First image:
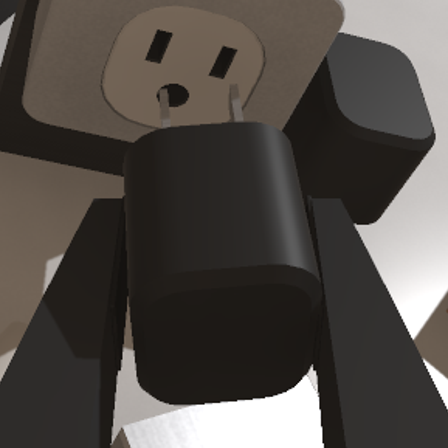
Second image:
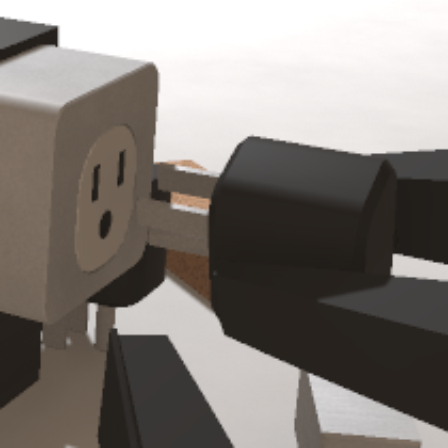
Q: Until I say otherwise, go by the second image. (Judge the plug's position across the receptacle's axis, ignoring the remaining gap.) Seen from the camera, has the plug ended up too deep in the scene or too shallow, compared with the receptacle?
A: Too deep
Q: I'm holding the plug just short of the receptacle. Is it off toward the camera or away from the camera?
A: It's off away from the camera.
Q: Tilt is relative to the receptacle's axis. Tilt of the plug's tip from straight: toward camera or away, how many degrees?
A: Toward, 4°
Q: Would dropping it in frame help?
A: No
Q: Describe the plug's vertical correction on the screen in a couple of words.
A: Move it up
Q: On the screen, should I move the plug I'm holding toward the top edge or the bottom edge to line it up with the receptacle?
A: top
